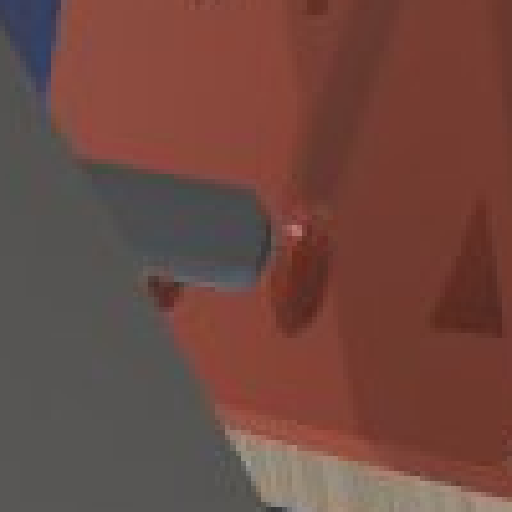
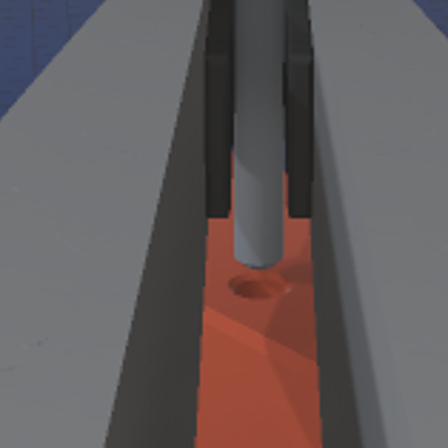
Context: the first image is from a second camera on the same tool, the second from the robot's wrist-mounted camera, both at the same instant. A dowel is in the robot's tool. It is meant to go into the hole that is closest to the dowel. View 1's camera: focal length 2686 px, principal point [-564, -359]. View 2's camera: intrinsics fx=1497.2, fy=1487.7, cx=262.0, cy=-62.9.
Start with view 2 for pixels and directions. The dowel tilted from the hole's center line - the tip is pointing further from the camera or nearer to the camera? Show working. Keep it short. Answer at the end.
If it were straight, the dowel would be seen about 66° from end-on
It's seen about 63° from end-on
Its back end leans 66 - 63 = 3° nearer to the camera, so its tip points further from the camera
=> Further
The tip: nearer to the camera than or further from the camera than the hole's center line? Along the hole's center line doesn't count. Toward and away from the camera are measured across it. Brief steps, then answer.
View 2: tip at [258, 261], hole at [259, 285]
View 1: tip at [255, 241], hole at [300, 268]
Let g be the gap along the axis, d the offset away from view 2's camera, and s the offset to the right in view 2
s ≈ -0.1 mm
In view 2 it looks 2.5 mm out along the axis: 0.91 g + 0.42 d = 2.5
In view 1 it looks -0.8 mm across the axis (down is positive): -0.62 d - 0.78 s = -0.8
Solving: g = 2.1 mm, d = 1.4 mm
=> Further
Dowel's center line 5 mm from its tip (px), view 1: [163, 224]
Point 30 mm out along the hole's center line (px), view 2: [258, 15]
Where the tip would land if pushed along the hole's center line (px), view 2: [259, 279]
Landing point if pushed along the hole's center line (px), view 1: [294, 249]
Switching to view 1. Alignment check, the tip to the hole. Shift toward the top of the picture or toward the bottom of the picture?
Down
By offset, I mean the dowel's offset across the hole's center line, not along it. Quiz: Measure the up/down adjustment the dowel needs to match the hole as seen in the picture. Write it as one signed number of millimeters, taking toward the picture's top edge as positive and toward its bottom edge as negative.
-0.8 mm
